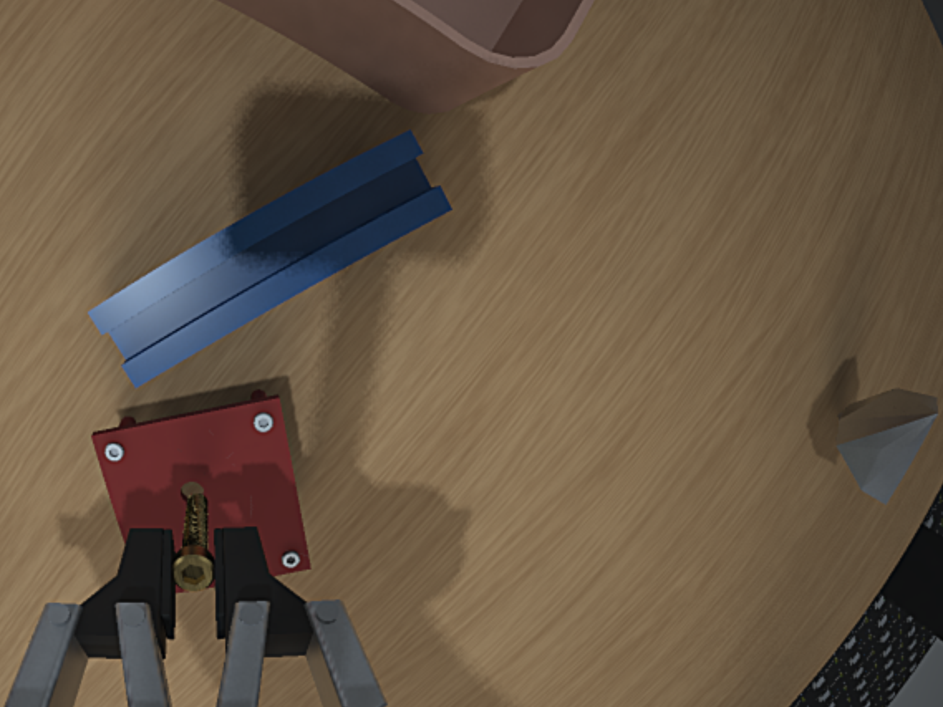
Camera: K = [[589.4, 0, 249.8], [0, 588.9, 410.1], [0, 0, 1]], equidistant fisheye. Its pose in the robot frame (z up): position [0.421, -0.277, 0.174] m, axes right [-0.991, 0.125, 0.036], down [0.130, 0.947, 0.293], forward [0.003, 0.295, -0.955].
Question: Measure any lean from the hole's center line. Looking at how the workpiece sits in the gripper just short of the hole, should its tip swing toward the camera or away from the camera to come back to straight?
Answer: Its tip should swing 2.7° toward the camera.
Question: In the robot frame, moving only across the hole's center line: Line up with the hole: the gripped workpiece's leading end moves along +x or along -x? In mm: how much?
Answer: 1.8 mm +x
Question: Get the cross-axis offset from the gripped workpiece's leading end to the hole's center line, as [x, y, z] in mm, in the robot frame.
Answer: [1.8, -0.1, 0.0]
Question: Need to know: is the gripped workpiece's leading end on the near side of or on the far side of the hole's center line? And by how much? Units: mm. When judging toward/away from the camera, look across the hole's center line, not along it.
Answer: 0.4 mm to the near side
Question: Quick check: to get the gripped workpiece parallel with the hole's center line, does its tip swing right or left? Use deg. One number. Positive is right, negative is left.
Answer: 0.9
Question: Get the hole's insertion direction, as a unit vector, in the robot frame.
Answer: [0.00, 0.00, -1.00]
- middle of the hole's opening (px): [192, 492]
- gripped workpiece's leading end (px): [197, 502]
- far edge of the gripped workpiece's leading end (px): [196, 512]
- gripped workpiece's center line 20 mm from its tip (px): [195, 535]
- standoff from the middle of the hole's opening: 6.6 mm
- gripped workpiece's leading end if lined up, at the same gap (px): [190, 503]
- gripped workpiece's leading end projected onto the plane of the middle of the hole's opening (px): [198, 492]
